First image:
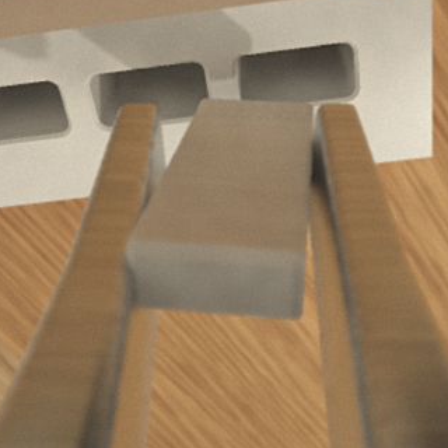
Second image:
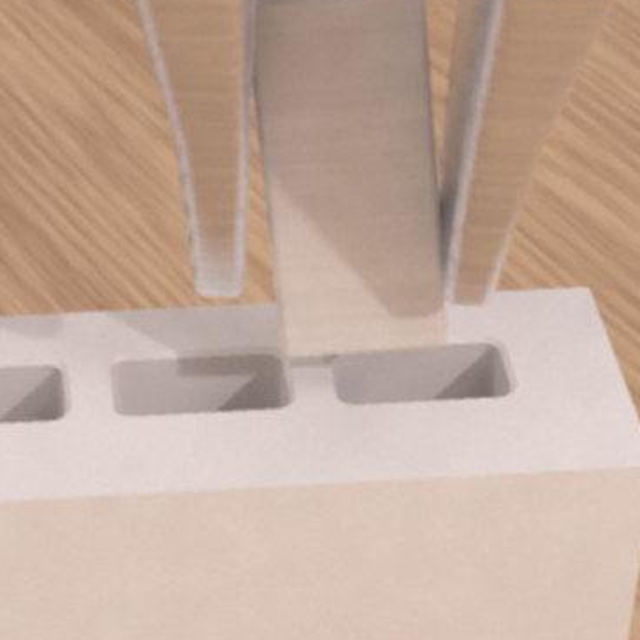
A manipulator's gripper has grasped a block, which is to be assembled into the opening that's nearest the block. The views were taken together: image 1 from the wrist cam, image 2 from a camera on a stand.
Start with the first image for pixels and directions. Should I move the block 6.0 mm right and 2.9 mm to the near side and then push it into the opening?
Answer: Not yet. Tilt the block's back end 7 degrees right and 6 degrees to the far side, pivoting on its tip. Roll it 8 degrees counterclockwise, as seen from its back end. Then make that move, and slide it straight in.
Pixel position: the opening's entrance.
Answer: [296, 78]
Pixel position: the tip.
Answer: [257, 122]
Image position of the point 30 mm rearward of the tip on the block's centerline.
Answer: [224, 242]
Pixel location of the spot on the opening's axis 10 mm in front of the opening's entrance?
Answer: [302, 108]
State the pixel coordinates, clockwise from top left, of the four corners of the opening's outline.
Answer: [233, 57], [353, 42], [357, 97], [242, 112]
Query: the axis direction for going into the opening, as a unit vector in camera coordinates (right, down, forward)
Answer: [0.00, -0.47, 0.88]
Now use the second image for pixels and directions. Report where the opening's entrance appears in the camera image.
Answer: [419, 369]
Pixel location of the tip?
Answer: [364, 337]
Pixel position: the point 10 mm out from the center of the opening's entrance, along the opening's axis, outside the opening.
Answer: [427, 284]
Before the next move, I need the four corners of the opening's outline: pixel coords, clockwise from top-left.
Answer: [326, 346], [497, 337], [515, 392], [339, 402]
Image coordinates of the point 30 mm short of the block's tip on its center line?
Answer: [339, 45]
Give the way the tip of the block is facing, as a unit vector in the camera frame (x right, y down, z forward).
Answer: [0.12, 0.85, 0.51]
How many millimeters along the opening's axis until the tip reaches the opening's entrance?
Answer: 6.5 mm
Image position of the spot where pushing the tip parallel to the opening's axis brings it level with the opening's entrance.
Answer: [360, 392]
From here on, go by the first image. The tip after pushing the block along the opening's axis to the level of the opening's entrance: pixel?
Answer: [256, 102]
